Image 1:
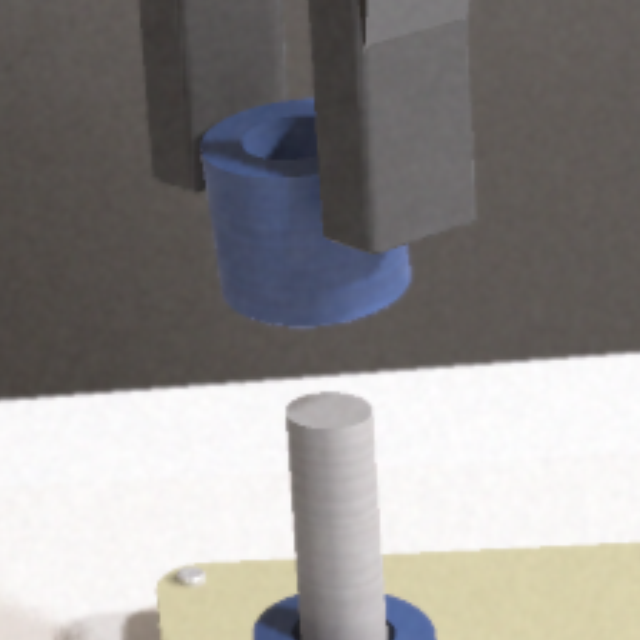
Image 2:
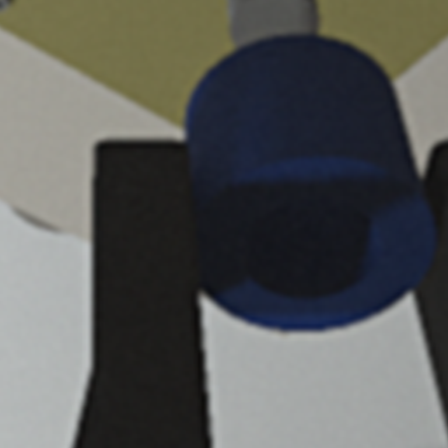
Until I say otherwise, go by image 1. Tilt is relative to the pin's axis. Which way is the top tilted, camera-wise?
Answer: Toward the camera.

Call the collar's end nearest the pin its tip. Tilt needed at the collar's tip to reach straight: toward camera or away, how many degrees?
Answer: Toward, 4°

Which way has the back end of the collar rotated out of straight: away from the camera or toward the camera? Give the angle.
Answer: Toward the camera, 4°

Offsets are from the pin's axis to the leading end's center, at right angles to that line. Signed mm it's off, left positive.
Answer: 0.6 mm

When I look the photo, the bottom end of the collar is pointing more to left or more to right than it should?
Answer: right

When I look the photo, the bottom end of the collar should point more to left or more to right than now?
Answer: left
